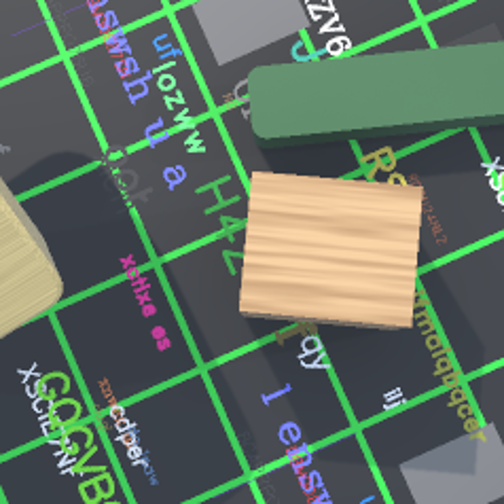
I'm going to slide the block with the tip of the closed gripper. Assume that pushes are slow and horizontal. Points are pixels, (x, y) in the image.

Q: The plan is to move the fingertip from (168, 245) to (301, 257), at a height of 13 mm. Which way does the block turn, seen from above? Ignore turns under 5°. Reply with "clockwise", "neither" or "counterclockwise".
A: neither

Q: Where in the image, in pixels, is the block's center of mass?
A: (326, 256)
